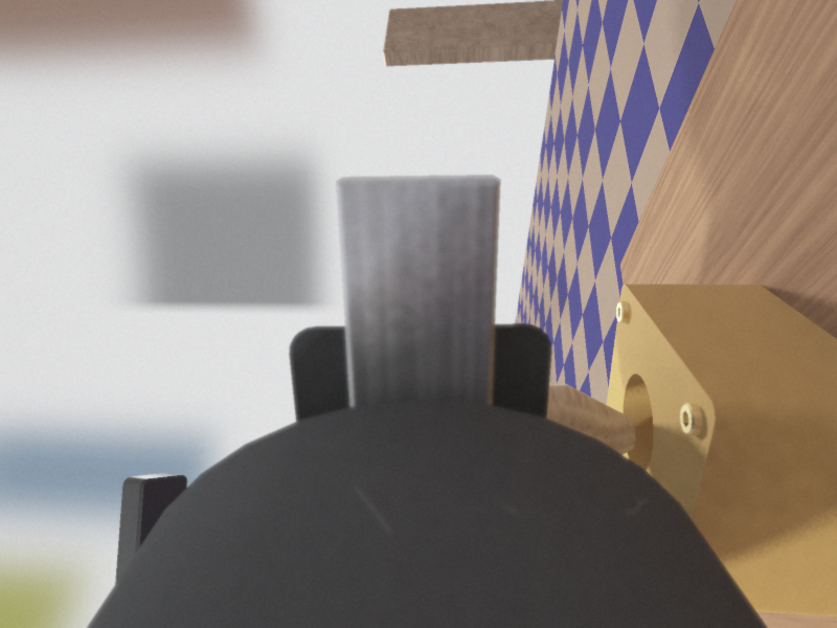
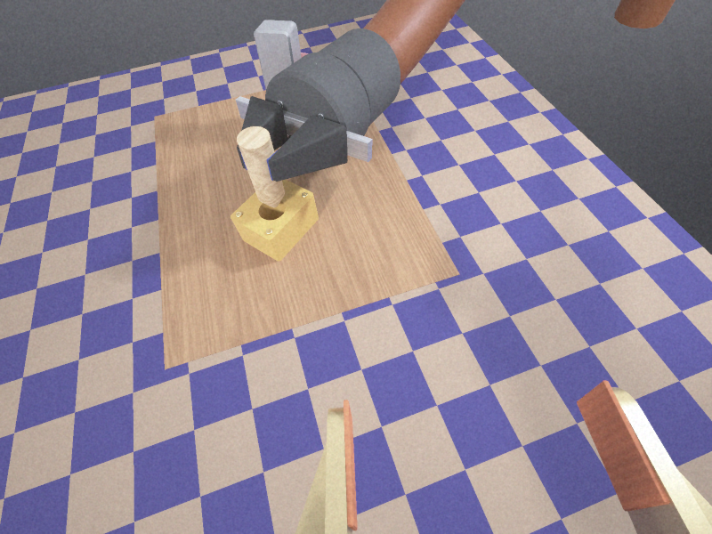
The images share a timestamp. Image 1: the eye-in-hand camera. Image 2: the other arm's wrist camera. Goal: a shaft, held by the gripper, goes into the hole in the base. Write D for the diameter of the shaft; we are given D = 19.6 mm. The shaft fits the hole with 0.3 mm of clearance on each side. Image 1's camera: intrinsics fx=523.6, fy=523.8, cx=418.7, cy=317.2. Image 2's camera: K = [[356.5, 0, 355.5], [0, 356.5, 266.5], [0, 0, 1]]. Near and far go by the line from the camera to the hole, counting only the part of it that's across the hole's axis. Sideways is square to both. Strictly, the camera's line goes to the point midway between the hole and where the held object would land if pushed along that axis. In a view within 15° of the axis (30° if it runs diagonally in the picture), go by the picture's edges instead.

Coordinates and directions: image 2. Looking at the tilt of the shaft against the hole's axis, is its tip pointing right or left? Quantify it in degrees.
2 degrees left
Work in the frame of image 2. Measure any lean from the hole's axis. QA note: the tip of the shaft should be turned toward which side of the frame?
Right
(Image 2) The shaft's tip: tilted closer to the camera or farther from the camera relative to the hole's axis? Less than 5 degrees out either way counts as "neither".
neither
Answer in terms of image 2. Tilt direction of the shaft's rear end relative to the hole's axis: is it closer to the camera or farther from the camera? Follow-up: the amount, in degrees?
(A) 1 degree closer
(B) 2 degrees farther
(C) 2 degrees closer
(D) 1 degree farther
C
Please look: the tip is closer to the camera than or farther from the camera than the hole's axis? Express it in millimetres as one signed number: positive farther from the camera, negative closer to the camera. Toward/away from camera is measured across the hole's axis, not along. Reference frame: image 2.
2
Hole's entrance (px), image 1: (636, 422)
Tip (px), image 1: (630, 432)
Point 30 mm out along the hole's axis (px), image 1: (489, 418)
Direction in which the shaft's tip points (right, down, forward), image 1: [0.99, -0.04, -0.12]
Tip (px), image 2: (274, 204)
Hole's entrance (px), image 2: (272, 209)
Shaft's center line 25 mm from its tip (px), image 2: (266, 180)
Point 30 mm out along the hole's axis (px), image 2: (260, 180)
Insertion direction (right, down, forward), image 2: [0.05, 0.52, 0.85]
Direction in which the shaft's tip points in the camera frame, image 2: [0.01, 0.50, 0.87]
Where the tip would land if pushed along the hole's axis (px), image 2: (275, 206)
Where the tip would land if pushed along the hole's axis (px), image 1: (641, 433)
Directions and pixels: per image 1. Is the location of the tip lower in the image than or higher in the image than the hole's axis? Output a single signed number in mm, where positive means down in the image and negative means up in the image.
2
